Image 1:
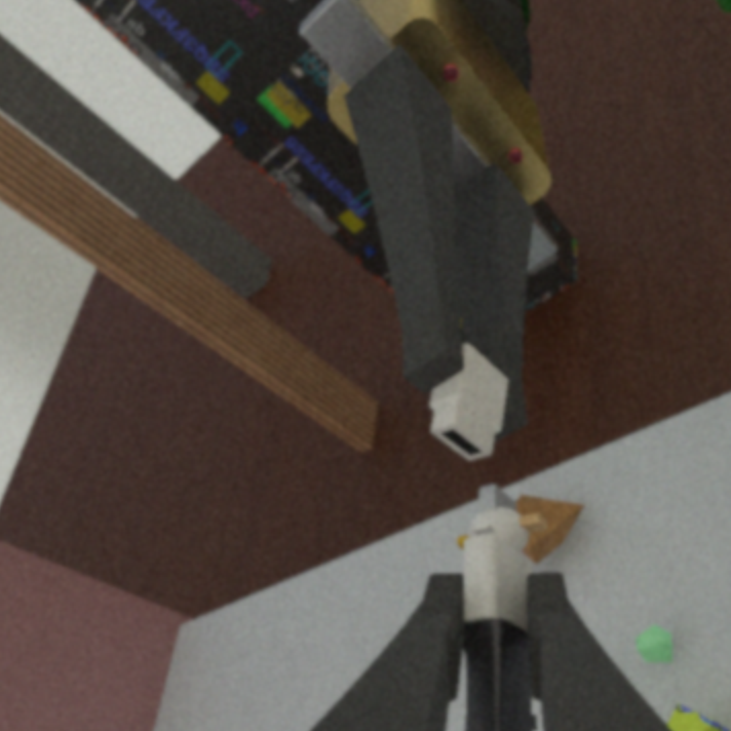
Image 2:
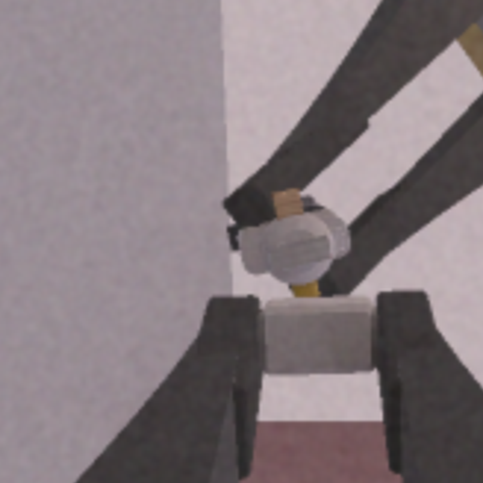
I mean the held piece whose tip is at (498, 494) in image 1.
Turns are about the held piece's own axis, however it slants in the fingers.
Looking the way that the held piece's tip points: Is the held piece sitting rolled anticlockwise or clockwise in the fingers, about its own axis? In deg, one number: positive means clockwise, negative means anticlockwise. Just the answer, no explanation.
-27
